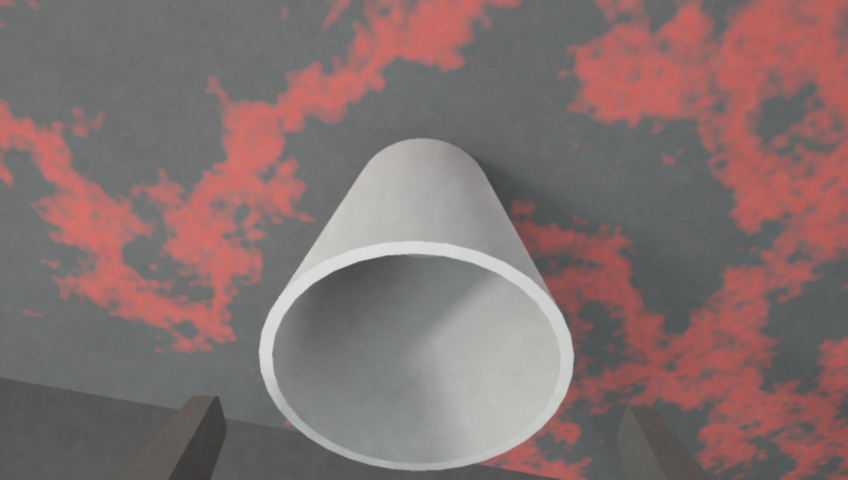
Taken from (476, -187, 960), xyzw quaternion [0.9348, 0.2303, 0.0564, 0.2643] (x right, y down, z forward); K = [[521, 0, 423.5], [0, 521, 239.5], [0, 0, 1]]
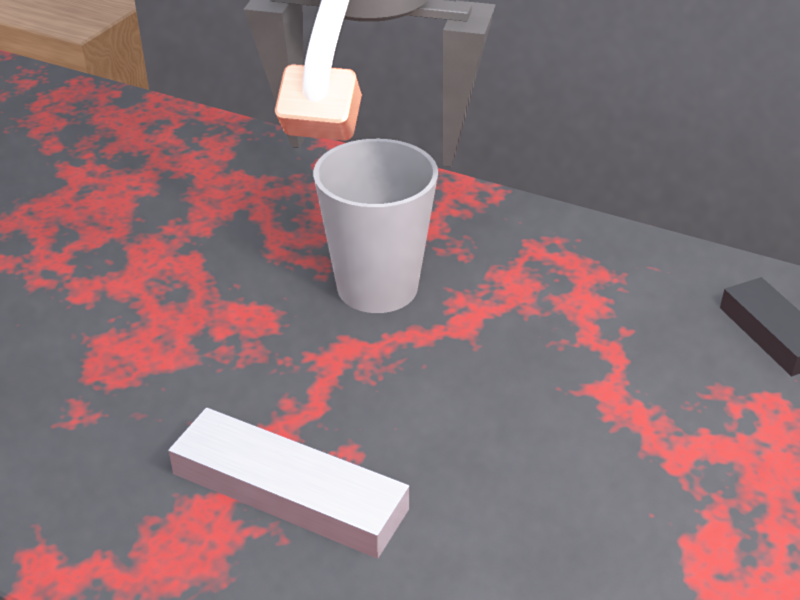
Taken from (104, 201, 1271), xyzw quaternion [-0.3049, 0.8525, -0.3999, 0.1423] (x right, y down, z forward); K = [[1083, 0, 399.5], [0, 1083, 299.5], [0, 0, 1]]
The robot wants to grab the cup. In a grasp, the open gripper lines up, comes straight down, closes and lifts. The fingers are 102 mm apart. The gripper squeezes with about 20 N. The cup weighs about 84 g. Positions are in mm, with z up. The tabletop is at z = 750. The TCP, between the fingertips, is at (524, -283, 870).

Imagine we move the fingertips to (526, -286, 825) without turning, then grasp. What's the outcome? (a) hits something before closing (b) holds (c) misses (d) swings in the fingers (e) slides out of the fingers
b

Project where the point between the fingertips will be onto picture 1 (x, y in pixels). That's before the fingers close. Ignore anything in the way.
(425, 313)

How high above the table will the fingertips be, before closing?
75 mm

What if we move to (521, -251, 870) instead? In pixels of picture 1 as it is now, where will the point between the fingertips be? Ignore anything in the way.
(473, 326)

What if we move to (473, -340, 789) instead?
(254, 301)

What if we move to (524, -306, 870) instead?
(382, 464)

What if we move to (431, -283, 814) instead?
(153, 170)
